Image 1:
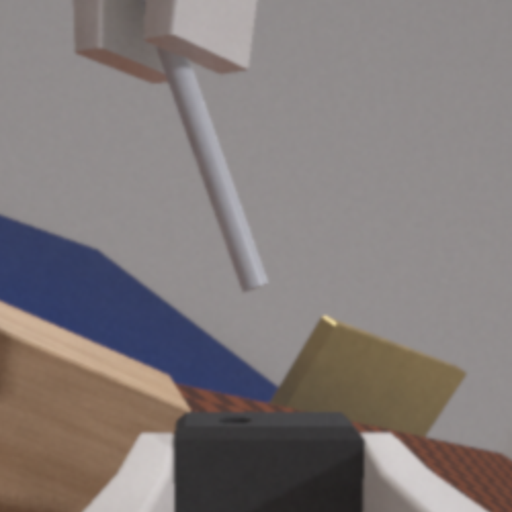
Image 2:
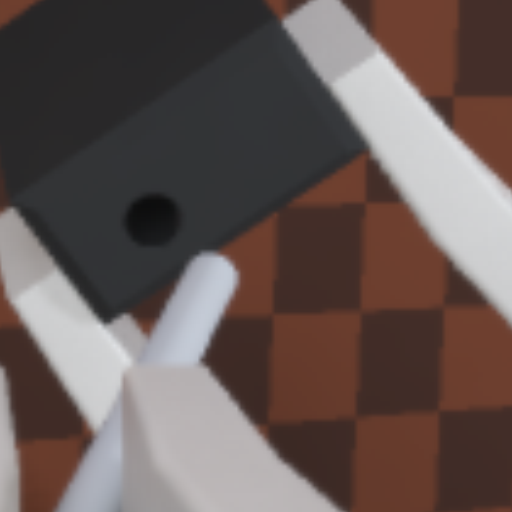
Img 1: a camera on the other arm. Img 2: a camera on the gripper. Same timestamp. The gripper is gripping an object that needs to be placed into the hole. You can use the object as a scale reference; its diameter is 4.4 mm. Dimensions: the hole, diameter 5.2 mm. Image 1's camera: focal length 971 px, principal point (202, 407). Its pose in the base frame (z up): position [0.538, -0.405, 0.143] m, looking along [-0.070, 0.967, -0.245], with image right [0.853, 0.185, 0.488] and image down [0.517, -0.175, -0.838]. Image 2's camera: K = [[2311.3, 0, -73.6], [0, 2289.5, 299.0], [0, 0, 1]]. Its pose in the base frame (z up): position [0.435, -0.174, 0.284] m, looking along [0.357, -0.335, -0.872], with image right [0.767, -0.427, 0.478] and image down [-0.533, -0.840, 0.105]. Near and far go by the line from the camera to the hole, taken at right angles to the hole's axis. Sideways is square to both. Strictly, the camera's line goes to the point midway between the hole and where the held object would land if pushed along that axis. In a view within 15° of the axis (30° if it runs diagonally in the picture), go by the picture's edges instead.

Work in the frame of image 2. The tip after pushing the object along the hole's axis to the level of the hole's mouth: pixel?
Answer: (176, 197)
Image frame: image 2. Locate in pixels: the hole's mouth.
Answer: (152, 222)
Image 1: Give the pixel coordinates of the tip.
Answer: (255, 287)
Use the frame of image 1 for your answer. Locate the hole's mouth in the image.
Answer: (234, 420)
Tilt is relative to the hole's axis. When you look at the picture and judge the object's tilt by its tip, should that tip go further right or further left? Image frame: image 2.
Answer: The tip should go further left.
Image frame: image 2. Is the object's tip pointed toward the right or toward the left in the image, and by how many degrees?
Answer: Toward the right, 21°
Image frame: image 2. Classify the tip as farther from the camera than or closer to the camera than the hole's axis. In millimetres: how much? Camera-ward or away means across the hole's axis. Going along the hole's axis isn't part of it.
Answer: closer, 1.4 mm
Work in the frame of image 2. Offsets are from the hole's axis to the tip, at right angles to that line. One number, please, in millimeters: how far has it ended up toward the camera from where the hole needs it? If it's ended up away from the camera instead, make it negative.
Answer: +1.4 mm
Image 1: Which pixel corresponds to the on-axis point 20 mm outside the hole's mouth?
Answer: (235, 298)
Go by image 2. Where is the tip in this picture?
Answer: (211, 276)
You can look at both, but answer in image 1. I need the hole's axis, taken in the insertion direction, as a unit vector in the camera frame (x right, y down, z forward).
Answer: [0.00, 0.98, 0.18]
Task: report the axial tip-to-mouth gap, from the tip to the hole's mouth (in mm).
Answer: 21.7 mm
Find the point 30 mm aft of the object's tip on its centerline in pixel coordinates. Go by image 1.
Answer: (192, 111)
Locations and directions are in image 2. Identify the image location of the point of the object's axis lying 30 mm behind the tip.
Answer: (125, 443)
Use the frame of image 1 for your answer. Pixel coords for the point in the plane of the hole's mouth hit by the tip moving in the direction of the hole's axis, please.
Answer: (254, 419)
